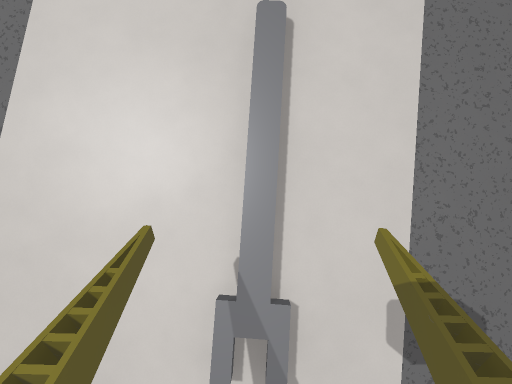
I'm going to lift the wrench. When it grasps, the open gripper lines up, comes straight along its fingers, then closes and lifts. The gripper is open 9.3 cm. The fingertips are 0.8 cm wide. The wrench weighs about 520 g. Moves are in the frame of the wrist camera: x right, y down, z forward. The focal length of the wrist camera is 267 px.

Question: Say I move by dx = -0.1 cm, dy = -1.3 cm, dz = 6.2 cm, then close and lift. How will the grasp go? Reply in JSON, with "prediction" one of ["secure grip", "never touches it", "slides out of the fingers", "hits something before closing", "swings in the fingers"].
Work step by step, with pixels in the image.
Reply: Open fingertips: (187, 198) and (331, 199)
Their height above the table: 0.3 cm
Way in: clear.
The fingers overlap it by 1.4 cm from their tips.
Width at the pads: 2.0 cm
Once gripped, the pads press on it head-on.
Weight: about 520 g
Center of mass: (260, 196)
The pads can hold that.
Answer: {"prediction": "secure grip"}

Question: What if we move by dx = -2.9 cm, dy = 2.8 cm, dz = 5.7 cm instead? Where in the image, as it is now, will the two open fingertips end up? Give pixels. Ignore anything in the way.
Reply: (141, 262) and (288, 264)

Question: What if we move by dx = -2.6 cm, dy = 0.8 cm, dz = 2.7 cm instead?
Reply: (123, 239) and (301, 242)

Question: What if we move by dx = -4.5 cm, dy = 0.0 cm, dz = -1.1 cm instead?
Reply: (22, 236) and (267, 240)

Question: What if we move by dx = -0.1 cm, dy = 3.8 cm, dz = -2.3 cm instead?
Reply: (125, 356) and (406, 364)
